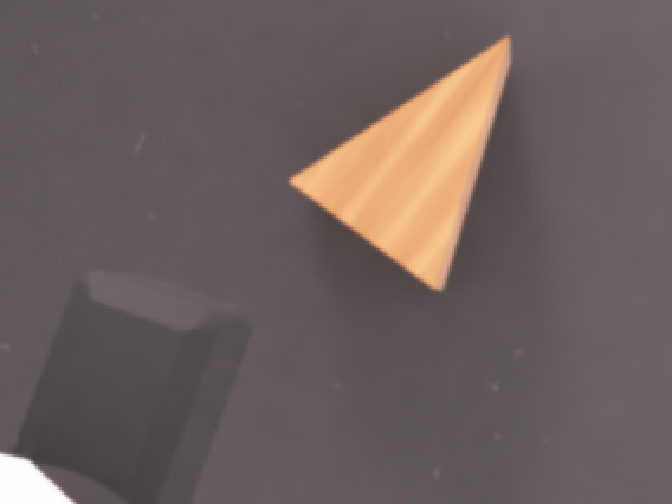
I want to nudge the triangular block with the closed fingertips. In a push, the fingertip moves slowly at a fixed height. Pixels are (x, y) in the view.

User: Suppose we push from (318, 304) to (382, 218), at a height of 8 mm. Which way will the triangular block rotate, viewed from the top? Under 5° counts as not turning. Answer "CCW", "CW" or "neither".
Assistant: neither
